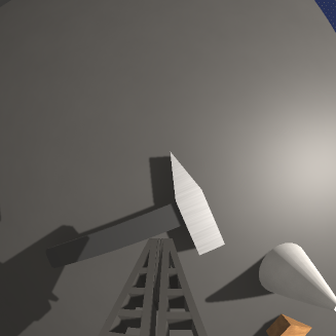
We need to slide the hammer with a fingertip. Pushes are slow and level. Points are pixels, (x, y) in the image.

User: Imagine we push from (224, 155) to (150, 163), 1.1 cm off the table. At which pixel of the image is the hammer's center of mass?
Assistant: (186, 213)

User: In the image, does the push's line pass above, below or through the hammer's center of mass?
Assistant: Above it

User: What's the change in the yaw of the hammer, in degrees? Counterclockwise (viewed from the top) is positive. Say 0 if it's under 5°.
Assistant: 35
